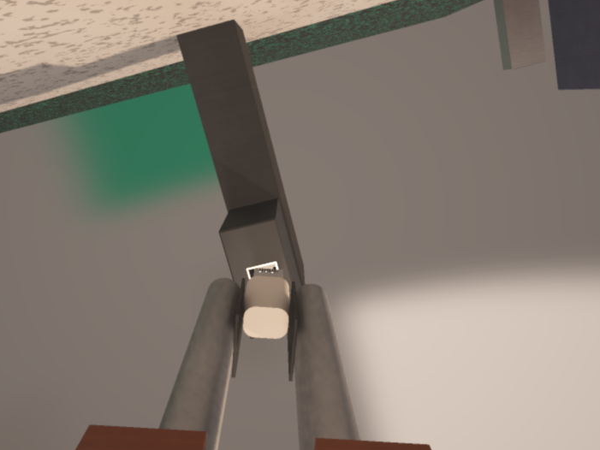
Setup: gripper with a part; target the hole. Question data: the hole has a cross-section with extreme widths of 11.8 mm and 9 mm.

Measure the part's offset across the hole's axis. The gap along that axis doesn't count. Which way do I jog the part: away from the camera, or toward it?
away

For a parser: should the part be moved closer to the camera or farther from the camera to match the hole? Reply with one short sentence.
It should be moved farther from the camera.

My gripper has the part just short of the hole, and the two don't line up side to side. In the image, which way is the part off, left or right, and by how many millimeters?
Right, 2.0 mm

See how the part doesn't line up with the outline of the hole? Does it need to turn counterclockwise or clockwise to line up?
counterclockwise

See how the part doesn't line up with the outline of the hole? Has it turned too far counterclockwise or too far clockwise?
clockwise

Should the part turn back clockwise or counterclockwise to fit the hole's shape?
counterclockwise
